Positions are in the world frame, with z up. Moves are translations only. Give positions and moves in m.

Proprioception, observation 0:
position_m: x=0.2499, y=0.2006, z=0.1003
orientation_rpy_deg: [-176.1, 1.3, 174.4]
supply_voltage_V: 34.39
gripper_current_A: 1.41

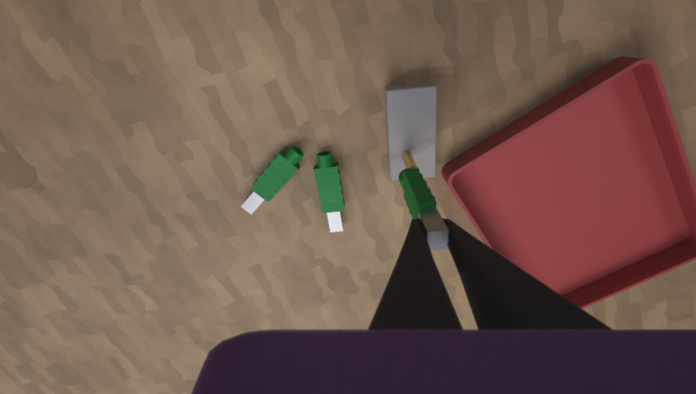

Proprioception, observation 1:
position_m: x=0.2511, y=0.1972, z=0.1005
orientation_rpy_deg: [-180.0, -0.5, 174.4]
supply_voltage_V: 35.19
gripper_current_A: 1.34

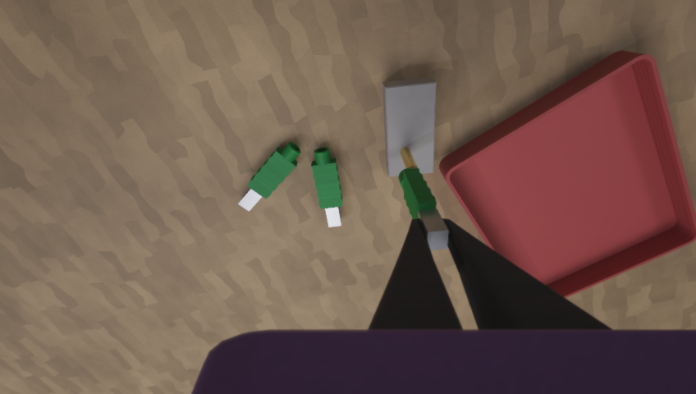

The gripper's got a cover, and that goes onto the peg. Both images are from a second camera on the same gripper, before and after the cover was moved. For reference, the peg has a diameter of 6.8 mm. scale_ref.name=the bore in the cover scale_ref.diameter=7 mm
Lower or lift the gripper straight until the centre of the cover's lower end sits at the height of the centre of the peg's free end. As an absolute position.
x=0.2511, y=0.1972, z=0.0961
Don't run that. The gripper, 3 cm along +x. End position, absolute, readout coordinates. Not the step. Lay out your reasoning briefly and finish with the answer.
Now at x=0.2511, y=0.1972, z=0.1005
Move by x=0.0300, y=0.0000, z=0.0000
x: 0.2511 + 0.0300 = 0.2811
y: 0.1972 + 0.0000 = 0.1972
z: 0.1005 + 0.0000 = 0.1005
So: x=0.2811, y=0.1972, z=0.1005
